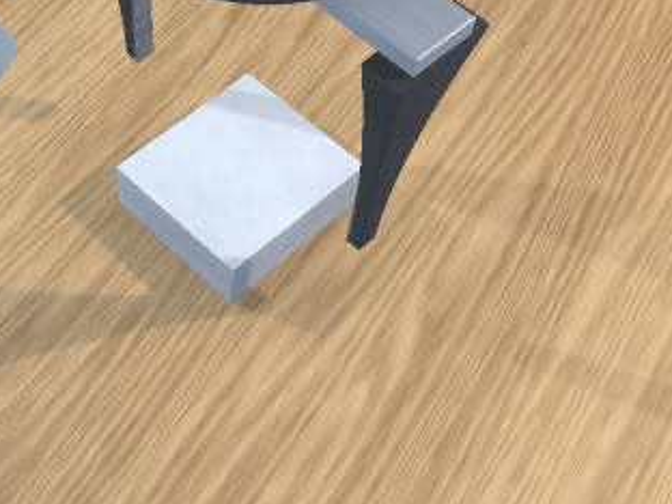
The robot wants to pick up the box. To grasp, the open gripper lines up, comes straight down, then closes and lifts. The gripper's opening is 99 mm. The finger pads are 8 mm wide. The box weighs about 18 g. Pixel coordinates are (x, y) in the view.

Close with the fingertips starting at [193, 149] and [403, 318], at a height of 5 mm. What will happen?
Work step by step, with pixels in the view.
Way in: a finger hits the box at [183, 125].
Answer: A finger hits the box on the way in.
